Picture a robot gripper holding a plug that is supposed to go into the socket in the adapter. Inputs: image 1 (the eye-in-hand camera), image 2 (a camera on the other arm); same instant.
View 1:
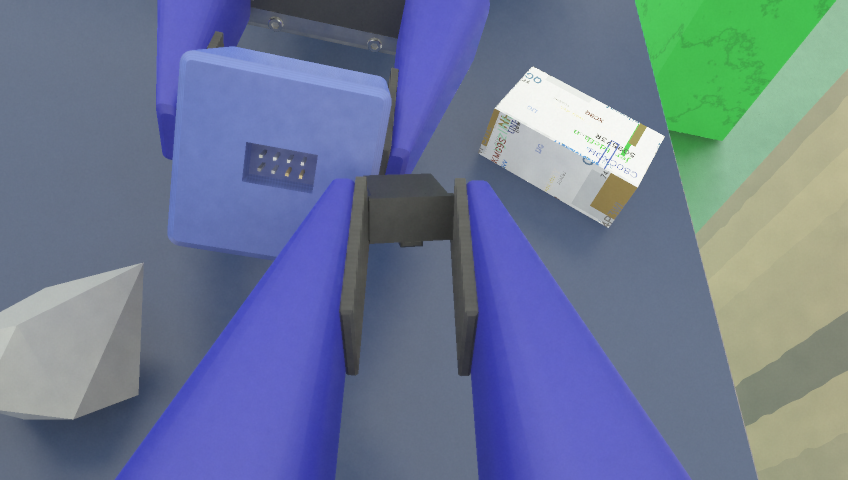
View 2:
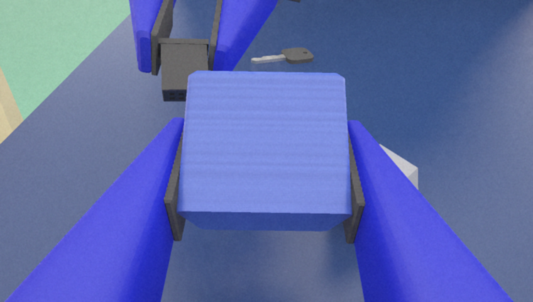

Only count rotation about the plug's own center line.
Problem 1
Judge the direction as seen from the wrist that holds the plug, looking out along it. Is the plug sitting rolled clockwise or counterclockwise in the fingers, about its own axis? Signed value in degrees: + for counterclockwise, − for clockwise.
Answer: 0

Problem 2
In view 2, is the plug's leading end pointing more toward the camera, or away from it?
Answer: Toward
